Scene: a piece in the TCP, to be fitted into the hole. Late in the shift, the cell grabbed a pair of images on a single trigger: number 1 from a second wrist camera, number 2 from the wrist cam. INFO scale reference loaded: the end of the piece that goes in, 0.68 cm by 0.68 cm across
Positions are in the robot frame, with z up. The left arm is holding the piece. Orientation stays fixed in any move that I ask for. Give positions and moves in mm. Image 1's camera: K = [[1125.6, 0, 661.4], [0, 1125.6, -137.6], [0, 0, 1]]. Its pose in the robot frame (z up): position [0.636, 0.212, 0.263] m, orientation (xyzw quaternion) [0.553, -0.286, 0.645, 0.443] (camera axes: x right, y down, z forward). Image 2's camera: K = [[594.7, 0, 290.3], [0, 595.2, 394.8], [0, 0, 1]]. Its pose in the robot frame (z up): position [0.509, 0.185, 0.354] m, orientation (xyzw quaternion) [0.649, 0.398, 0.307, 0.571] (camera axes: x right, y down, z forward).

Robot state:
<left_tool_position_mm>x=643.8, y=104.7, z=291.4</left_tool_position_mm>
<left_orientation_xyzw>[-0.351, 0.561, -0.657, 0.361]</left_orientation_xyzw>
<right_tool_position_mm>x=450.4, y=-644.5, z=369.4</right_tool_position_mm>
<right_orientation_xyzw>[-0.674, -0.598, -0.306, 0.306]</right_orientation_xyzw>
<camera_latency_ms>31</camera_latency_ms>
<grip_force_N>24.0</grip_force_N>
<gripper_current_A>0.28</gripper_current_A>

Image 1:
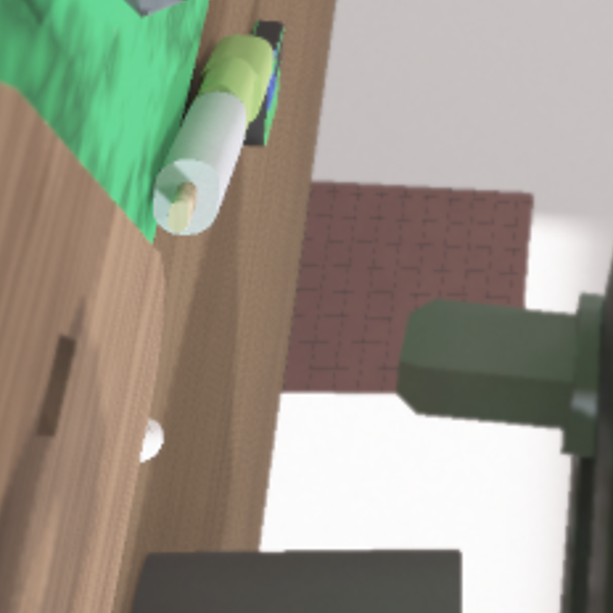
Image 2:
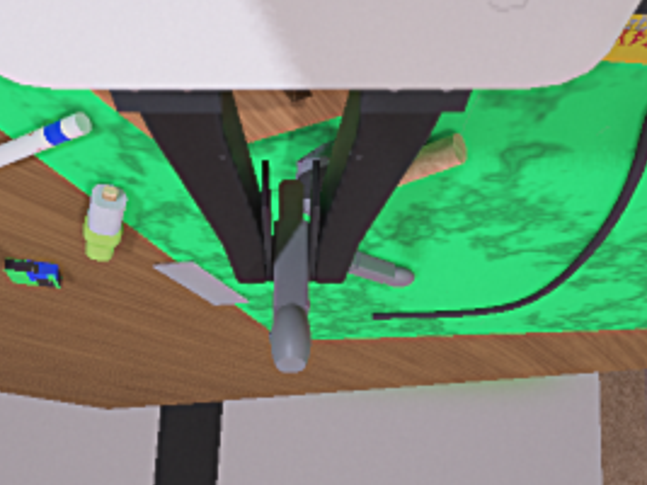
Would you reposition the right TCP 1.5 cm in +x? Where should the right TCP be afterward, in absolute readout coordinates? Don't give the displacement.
x=465.4, y=-644.5, z=369.4
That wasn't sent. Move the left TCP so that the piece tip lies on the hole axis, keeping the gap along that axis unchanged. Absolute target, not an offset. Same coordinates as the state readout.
x=640.8, y=106.7, z=291.4
